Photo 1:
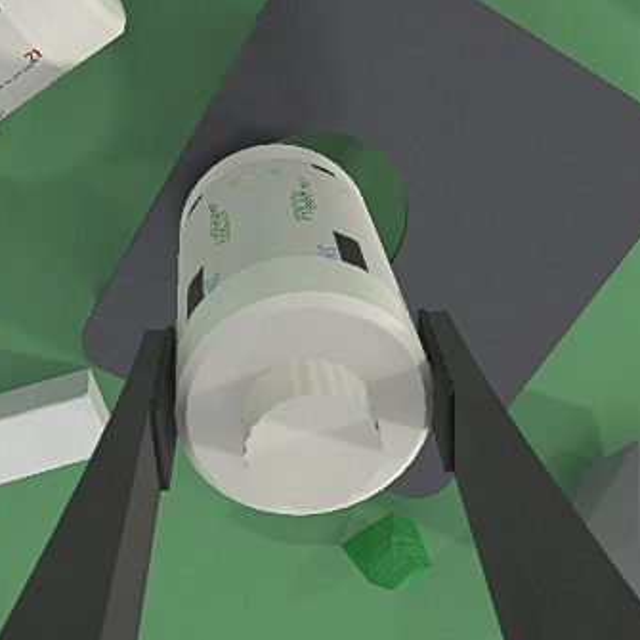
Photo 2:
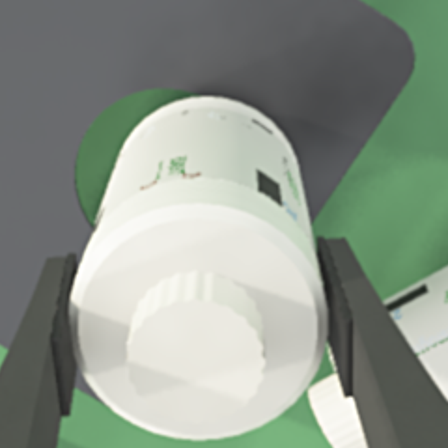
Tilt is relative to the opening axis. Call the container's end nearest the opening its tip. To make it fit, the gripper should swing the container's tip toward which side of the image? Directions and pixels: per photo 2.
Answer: Right
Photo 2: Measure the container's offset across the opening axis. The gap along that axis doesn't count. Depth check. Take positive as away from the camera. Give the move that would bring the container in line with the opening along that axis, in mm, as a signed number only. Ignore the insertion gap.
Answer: +3
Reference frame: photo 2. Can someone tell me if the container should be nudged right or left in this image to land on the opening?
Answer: It should be nudged left.
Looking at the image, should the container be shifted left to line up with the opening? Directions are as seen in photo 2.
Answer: Yes
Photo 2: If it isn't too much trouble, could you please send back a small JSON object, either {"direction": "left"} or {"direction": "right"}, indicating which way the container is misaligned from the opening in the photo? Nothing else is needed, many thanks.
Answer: {"direction": "right"}
